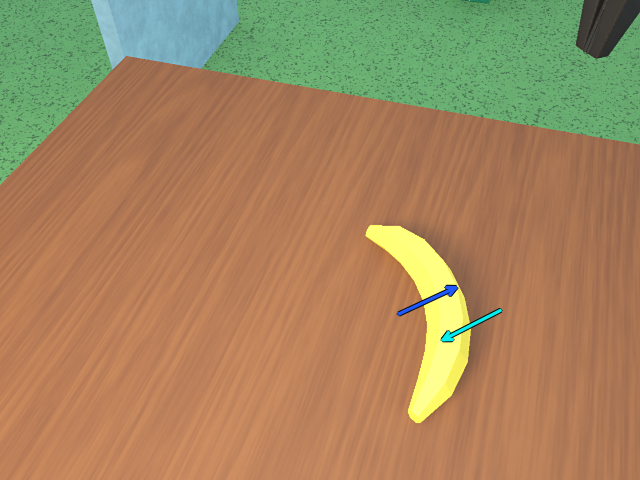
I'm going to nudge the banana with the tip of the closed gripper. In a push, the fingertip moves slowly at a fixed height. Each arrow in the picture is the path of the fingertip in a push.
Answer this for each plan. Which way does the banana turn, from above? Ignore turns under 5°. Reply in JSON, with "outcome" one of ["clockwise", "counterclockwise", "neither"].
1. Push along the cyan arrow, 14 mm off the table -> {"outcome": "clockwise"}
